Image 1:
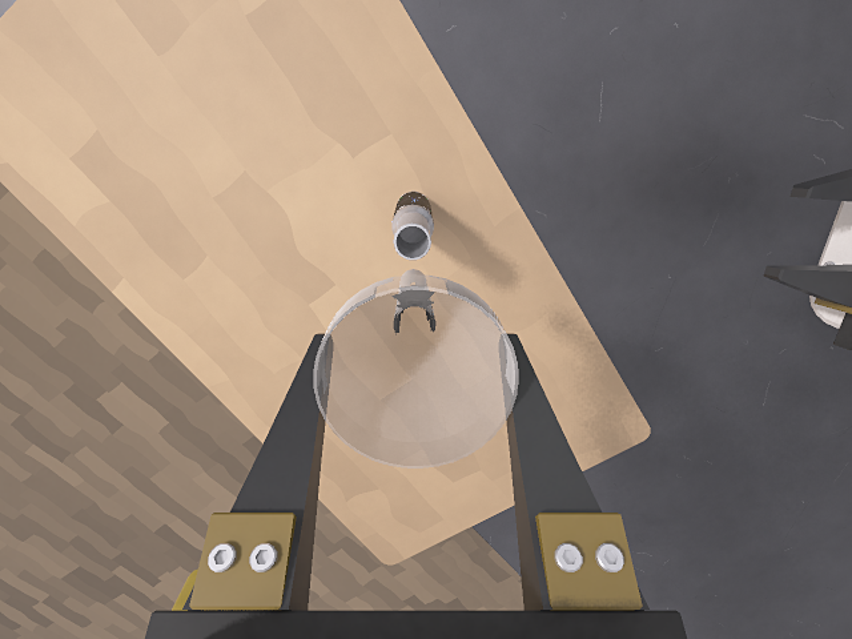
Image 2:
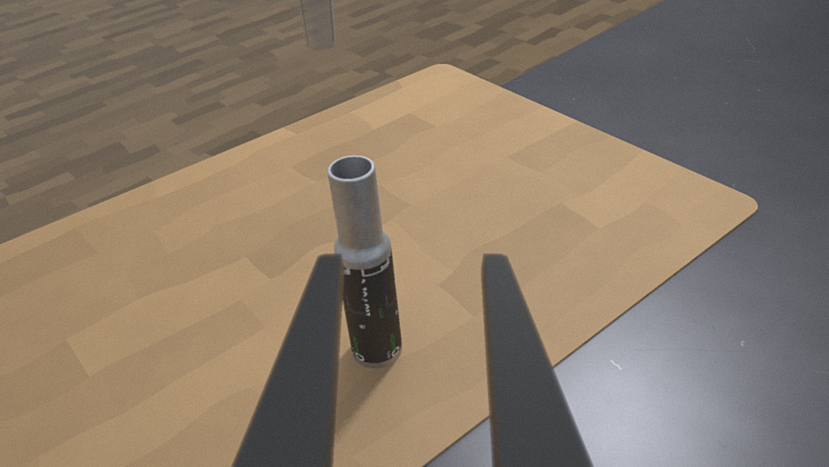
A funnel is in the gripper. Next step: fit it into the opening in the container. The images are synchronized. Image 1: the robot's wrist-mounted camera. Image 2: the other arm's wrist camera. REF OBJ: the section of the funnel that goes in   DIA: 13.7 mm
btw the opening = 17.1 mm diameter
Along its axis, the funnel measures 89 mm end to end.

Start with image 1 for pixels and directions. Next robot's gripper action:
Move the funnel 4.3 mm up in the image. Then push it straight in.
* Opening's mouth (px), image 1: [412, 242]
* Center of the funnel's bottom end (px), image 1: [413, 281]
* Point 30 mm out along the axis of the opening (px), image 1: [411, 256]
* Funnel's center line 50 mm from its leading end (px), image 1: [414, 325]
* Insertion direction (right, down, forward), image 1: [0.00, -0.39, 0.92]
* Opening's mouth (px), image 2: [351, 167]
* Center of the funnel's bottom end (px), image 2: [321, 43]
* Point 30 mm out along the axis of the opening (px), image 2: [341, 101]
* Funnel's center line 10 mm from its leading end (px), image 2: [317, 16]
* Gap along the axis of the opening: 54.0 mm
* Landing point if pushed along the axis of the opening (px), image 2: [340, 169]
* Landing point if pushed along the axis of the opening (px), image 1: [413, 250]
